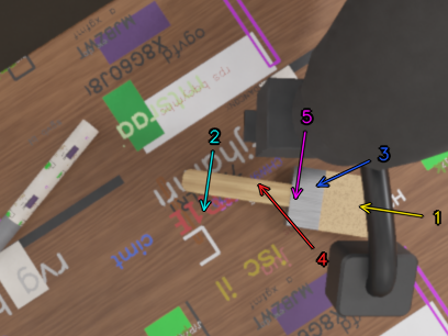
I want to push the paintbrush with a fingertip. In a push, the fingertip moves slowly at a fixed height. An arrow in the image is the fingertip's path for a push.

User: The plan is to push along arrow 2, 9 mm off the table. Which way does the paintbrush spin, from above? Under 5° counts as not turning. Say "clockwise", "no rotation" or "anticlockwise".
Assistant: anticlockwise
